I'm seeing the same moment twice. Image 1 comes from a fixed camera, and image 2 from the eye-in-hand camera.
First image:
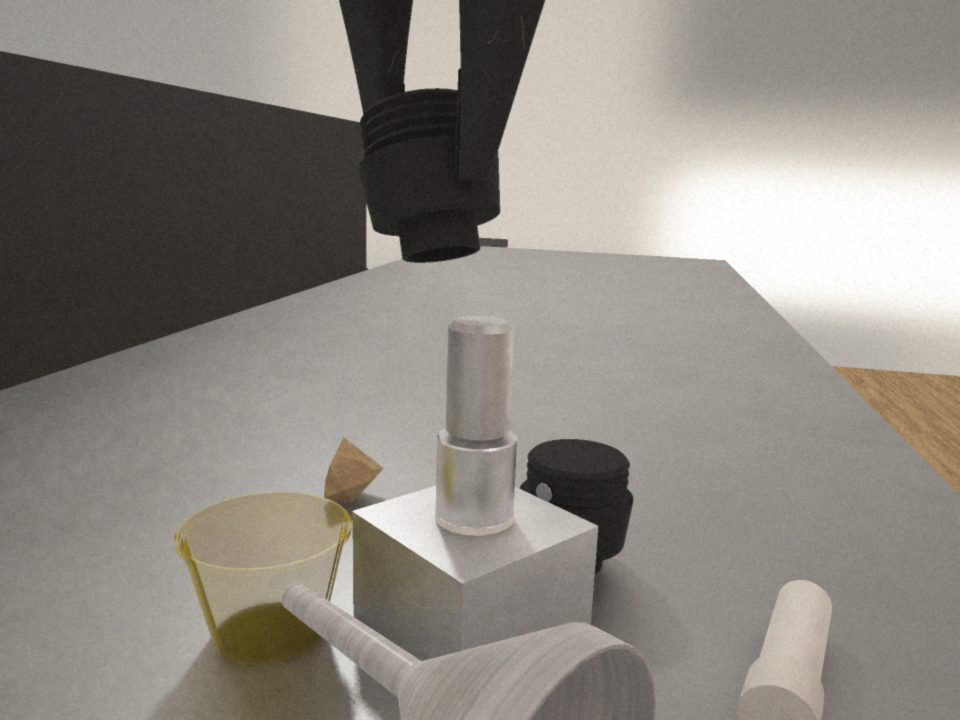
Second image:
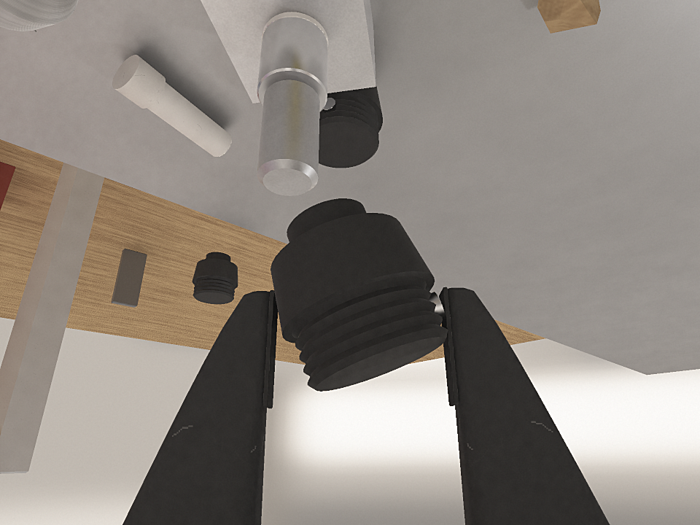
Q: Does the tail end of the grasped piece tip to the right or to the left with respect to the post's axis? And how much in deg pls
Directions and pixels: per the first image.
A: Left, 10°
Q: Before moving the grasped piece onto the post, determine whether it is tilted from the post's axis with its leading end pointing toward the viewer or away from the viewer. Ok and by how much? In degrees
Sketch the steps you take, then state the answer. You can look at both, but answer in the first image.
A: If it were straight, the grasped piece would be seen about 84° from end-on
It's seen about 101° from end-on
Its tail end leans 101 - 84 = 17° away from the viewer, so its leading end points toward the viewer
Answer: Toward, 17°
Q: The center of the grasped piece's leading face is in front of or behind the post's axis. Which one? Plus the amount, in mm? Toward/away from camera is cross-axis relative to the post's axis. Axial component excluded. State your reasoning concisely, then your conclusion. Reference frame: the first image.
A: The first image: leading end at [441, 254], post at [481, 320]
The second image: leading end at [326, 222], post at [287, 182]
Let g be the gap along the axis, d the offset away from the first image's camera, and s the offset to the right in the first image
s ≈ -12.2 mm
In the first image it looks 19.2 mm out along the axis: 0.98 g + 0.19 d + 0.01 s = 19.2
In the second image it looks 11.6 mm across the axis (right is positive): 0.93 d - 0.36 s = 11.6
Solving: g = 18.2 mm, d = 7.8 mm
Answer: Behind, 7.8 mm
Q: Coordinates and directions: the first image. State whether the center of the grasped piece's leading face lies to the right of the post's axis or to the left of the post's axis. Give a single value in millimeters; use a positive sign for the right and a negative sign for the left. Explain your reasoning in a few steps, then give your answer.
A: Leading end at [441, 254], post at [481, 320]
Gap along the axis ≈ 18.2 mm
Pushed straight on, it lands at [440, 314]
Its miss has a component of 41.0 px to the left
Scale that way ≈ 3.36 px/mm
Offset = 41.0 / 3.36 = 12.2 mm
Answer: -12.2
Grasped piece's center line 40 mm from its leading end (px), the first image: [423, 122]
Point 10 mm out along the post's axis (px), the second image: [285, 210]
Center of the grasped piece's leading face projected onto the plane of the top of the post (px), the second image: [326, 170]
